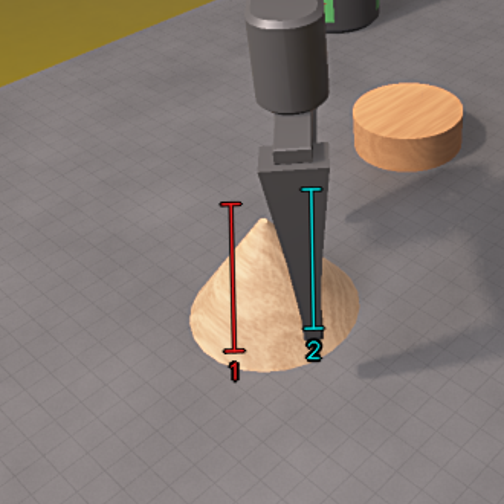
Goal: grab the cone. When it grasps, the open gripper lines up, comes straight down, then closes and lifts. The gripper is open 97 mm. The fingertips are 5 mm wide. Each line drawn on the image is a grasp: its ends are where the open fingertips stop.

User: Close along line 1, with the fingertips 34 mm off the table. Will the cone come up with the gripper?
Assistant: No
